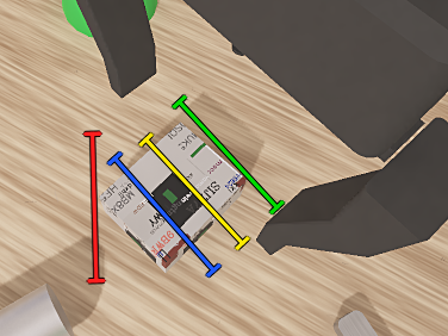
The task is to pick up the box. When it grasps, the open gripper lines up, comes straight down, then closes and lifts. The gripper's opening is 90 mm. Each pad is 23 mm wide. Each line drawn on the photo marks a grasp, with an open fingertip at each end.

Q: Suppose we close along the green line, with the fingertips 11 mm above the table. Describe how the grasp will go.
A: A finger catches its edge, and pushes it aside.
